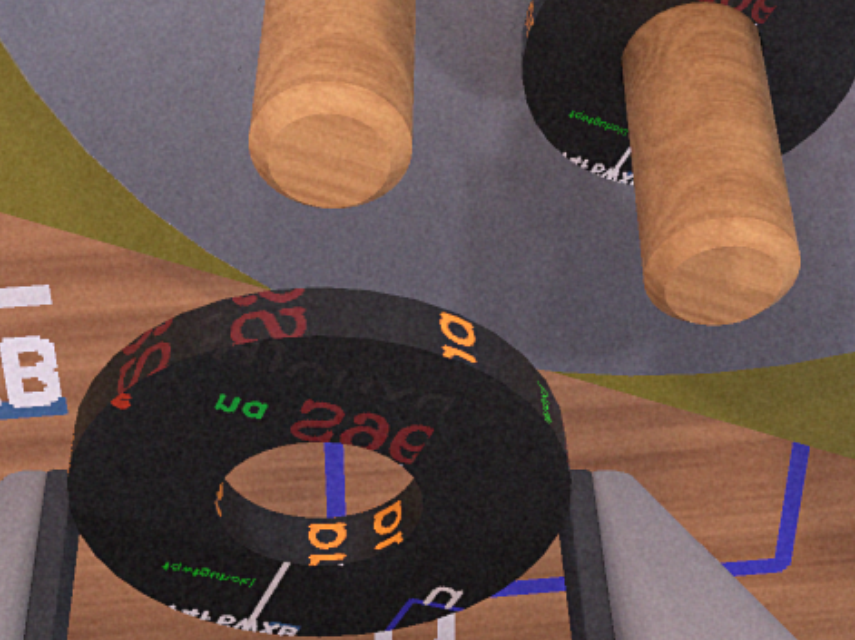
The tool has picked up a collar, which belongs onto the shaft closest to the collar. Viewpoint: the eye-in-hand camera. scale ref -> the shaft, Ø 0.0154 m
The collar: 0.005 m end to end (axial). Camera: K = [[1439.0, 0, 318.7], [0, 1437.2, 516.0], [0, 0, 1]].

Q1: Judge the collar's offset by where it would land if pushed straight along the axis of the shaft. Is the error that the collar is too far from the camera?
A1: No
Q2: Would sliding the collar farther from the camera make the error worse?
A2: No
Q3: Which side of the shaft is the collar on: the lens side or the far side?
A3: the lens side
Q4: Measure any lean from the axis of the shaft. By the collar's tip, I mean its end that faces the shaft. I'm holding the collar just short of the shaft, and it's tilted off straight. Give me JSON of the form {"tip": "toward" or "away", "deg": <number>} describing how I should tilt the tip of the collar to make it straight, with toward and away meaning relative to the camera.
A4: {"tip": "toward", "deg": 2}
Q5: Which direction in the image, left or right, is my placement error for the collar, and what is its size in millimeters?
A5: Right, 1 mm
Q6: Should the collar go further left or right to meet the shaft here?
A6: left
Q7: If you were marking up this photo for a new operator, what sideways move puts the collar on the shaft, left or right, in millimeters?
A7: Left, 1 mm
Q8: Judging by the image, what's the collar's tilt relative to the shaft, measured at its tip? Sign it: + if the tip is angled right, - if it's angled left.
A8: -3°
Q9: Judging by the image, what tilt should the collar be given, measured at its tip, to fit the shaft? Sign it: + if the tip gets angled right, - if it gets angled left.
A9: 3°
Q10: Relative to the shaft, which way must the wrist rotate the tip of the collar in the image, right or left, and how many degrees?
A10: Right, 3 degrees
